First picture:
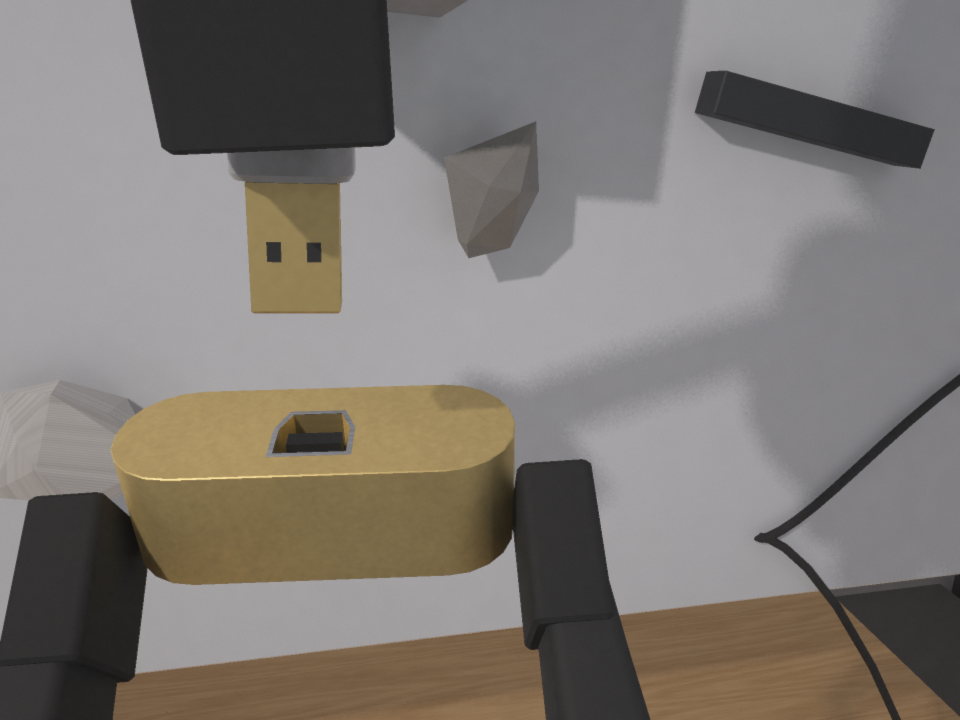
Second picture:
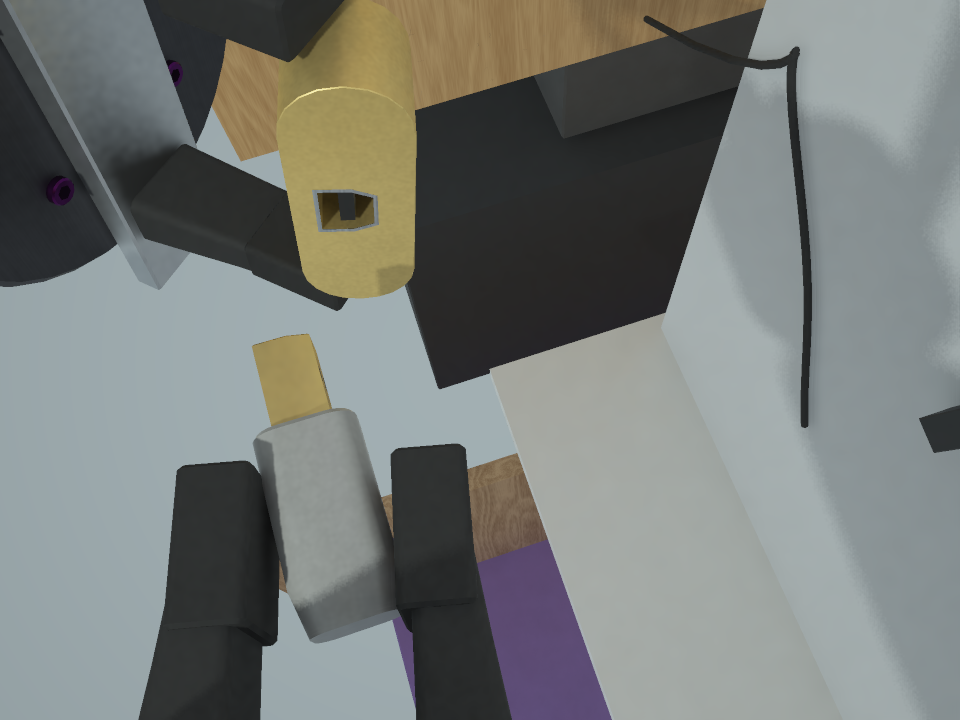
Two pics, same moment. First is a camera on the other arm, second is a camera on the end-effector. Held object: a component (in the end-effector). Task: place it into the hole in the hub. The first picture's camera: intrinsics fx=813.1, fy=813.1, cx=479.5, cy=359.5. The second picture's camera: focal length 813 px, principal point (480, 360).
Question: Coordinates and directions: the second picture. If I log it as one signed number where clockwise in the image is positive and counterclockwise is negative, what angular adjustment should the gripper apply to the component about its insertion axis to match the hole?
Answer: 4.6°
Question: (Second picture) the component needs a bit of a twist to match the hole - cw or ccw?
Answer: cw
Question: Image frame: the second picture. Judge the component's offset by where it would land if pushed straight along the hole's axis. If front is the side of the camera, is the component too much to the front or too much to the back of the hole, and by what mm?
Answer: Too much to the back, 3.0 mm.
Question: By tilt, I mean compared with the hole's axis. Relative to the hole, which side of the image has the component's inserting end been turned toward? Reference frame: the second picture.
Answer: Left
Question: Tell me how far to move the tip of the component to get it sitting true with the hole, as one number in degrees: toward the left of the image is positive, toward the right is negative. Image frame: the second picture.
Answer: -14.1°
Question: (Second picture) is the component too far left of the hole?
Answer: yes
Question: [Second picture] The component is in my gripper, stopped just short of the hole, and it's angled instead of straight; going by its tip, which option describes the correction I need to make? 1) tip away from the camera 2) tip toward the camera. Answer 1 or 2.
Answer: 1
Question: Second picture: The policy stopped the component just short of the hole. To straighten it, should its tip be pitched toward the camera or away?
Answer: Its tip should be pitched away from the camera.
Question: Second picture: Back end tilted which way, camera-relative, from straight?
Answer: Away from the camera.
